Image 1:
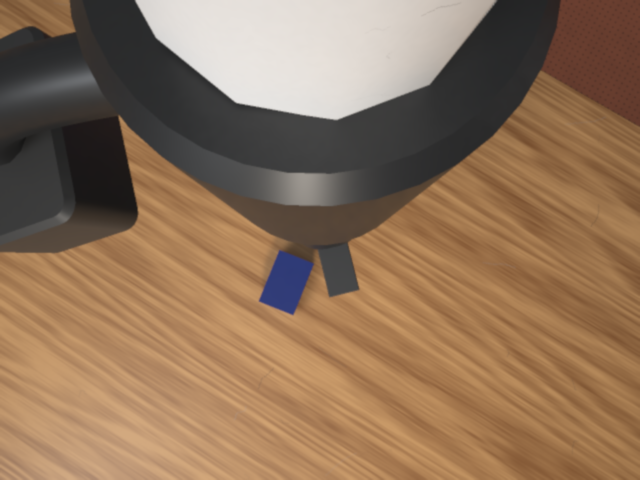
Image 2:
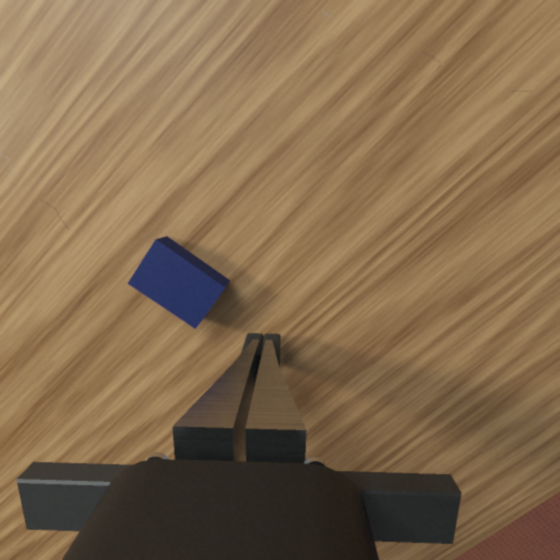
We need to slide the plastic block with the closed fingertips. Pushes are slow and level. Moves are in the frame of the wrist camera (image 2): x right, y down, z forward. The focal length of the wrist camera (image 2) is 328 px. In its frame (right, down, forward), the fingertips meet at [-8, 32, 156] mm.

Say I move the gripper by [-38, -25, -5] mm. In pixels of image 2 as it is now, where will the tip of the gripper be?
[179, 296]

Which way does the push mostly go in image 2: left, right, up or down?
left

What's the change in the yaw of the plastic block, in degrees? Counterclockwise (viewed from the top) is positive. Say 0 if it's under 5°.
-20
